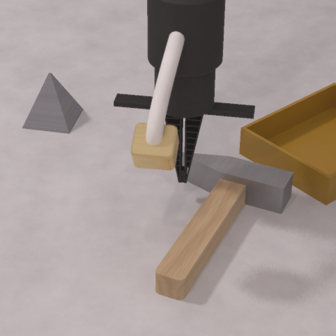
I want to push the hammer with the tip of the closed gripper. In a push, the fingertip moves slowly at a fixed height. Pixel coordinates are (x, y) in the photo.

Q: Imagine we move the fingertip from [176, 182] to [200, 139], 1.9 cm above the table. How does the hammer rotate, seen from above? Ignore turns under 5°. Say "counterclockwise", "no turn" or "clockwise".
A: clockwise
